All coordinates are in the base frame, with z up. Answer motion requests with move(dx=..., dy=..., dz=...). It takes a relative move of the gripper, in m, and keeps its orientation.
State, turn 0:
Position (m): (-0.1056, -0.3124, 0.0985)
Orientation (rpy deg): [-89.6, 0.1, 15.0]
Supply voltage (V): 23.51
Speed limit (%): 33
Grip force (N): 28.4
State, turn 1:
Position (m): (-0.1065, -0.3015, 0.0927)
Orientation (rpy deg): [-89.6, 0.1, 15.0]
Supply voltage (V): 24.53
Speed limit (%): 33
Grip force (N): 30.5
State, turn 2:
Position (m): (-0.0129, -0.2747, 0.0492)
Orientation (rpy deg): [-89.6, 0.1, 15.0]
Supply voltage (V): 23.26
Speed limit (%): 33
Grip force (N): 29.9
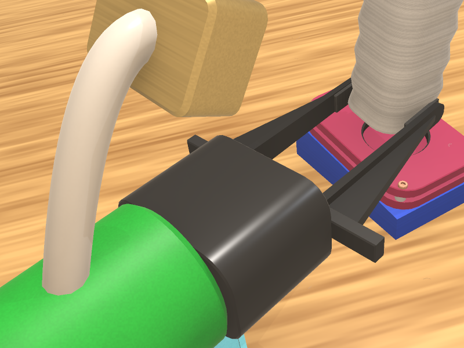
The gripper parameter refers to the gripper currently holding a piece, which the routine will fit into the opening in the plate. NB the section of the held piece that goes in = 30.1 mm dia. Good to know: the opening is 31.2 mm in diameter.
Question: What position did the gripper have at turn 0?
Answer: (-0.1056, -0.3124, 0.0985)
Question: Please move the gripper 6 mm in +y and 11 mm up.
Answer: move(dx=0.0000, dy=0.0060, dz=0.0110)
